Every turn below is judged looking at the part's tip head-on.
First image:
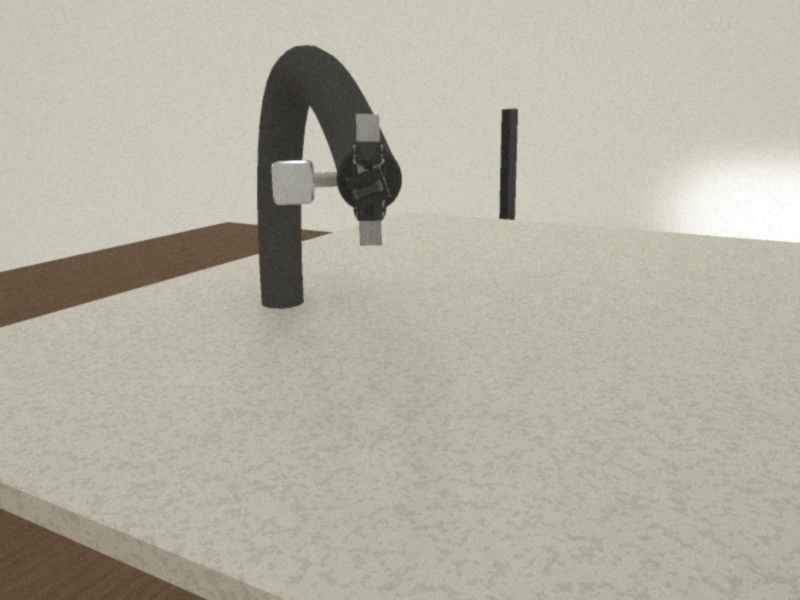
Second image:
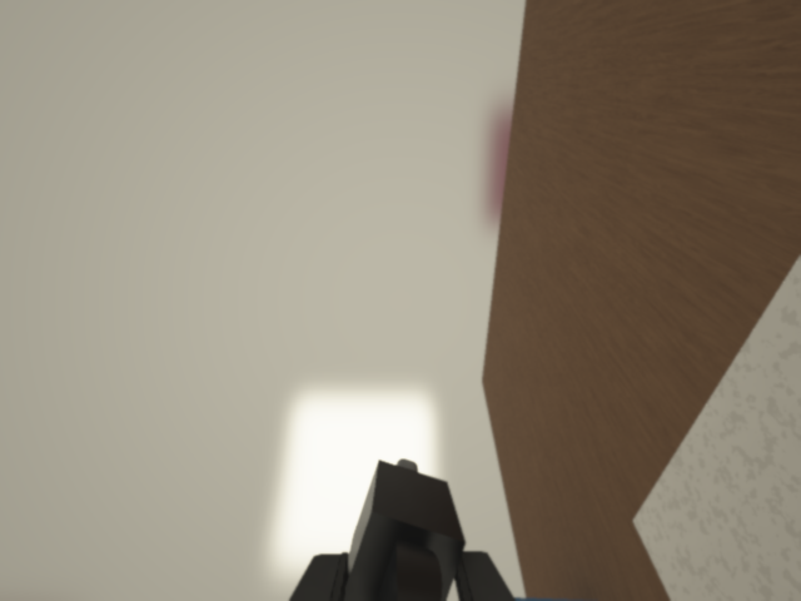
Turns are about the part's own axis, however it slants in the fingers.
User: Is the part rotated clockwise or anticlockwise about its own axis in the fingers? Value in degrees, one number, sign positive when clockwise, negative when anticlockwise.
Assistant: -19.3
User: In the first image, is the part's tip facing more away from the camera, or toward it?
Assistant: toward
